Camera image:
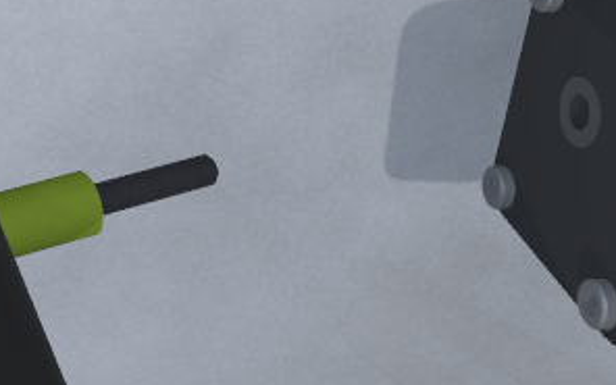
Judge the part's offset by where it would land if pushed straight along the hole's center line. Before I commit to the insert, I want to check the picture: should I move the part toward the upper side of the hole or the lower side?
Move it toward the upper side in the picture.

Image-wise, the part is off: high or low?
Low

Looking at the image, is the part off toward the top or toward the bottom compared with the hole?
It's off toward the bottom of the image.

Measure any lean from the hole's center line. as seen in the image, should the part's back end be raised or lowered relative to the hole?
it should be raised.

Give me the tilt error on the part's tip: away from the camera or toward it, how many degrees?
Away from the camera, 17°

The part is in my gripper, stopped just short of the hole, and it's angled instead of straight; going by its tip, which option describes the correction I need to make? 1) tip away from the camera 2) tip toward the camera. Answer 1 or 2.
2

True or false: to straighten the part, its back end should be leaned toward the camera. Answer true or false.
false

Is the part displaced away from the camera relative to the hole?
Yes

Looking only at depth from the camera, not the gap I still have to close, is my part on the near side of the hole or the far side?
It's on the far side.

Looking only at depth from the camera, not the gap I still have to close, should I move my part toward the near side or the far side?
Toward the near side.
